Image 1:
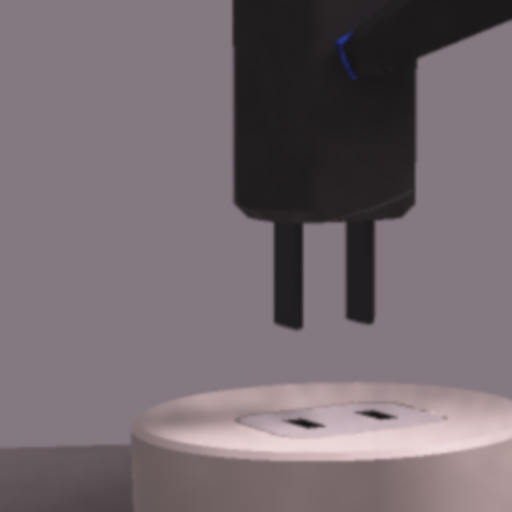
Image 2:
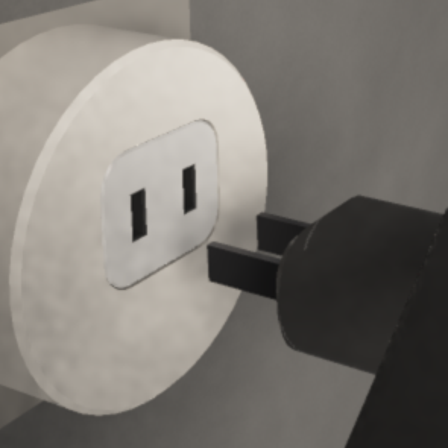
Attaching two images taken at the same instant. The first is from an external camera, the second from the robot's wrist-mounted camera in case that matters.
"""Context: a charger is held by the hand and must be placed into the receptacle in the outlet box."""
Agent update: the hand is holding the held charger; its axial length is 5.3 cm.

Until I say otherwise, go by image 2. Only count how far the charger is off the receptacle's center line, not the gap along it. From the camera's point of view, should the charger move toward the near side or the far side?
Toward the near side.
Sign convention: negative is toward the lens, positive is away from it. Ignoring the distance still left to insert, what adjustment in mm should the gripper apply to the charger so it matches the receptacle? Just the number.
-2.2
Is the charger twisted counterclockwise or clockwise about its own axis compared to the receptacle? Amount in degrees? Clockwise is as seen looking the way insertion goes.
counterclockwise, 1.2°
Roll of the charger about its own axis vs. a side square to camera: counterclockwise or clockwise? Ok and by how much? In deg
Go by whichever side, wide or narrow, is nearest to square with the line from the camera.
counterclockwise, 31.4°
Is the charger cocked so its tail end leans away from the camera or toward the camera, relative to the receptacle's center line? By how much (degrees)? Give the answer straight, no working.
toward, 1.4°
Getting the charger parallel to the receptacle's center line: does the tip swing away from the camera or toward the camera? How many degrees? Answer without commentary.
toward, 1.4°
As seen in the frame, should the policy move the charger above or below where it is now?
Above
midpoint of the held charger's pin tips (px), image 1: [324, 325]
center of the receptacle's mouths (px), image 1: [340, 419]
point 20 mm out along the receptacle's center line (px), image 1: [338, 289]
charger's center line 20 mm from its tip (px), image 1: [324, 194]
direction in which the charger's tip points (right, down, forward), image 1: [-0.01, 0.98, 0.22]
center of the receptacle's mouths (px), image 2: [164, 201]
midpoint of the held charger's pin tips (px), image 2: [234, 245]
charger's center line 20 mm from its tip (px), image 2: [338, 272]
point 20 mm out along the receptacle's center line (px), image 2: [264, 226]
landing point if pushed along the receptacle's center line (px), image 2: [165, 227]
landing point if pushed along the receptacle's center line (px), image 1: [326, 414]
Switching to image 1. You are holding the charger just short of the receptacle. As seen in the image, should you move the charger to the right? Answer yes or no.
Yes
